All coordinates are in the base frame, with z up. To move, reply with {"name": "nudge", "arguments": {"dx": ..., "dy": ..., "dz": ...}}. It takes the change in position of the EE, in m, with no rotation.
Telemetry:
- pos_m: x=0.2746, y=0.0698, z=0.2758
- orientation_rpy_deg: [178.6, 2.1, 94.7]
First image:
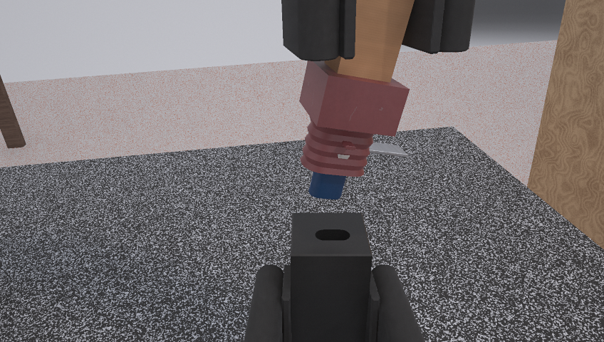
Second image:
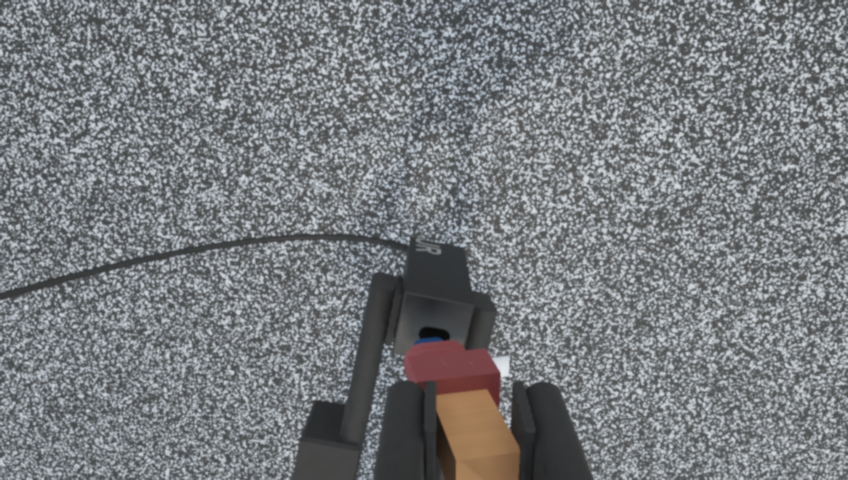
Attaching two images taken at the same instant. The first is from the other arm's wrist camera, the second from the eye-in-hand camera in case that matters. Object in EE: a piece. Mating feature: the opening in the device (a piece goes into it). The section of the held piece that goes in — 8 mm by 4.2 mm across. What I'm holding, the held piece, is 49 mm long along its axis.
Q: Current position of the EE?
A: x=0.2746, y=0.0698, z=0.2758

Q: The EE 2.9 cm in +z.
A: {"name": "nudge", "arguments": {"dx": 0.0000, "dy": 0.0000, "dz": 0.0290}}
